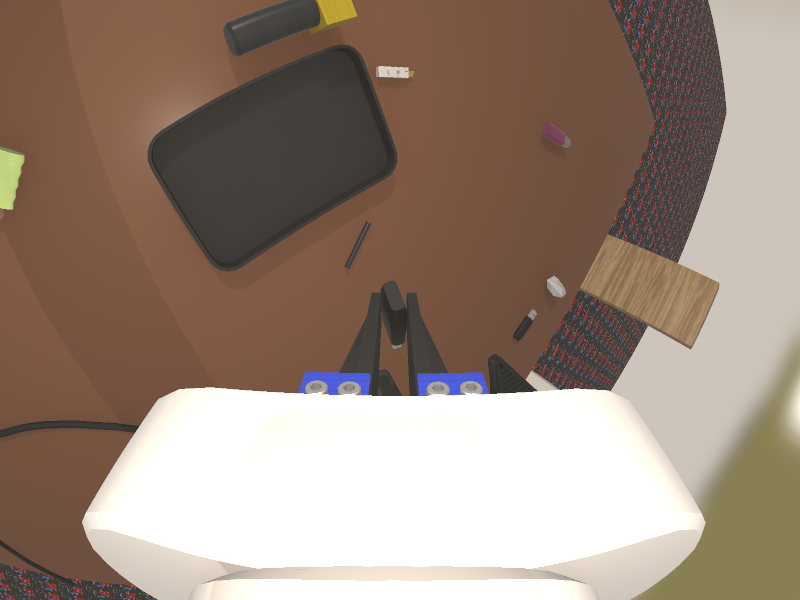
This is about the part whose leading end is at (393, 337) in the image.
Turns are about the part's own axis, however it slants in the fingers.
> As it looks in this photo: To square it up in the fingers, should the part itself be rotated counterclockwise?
no

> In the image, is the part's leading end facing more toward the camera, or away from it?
away
